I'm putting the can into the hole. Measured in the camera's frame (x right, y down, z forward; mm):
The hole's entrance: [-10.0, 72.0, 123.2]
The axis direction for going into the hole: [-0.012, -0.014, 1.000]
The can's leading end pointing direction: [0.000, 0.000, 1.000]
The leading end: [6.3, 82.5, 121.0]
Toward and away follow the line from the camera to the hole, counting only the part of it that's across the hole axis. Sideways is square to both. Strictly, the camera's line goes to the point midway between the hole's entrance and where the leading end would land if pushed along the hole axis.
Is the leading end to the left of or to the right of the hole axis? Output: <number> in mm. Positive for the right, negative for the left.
16
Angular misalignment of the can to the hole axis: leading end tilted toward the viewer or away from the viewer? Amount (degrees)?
1 degree away
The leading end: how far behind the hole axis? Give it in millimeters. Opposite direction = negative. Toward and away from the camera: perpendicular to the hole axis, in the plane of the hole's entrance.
10
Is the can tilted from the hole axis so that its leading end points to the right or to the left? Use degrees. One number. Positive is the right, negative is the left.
1
